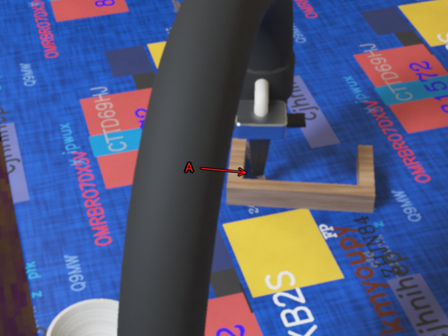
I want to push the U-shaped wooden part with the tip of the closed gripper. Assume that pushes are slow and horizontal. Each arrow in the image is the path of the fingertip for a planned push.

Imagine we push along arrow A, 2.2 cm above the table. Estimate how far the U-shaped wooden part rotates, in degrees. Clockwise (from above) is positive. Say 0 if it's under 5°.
0
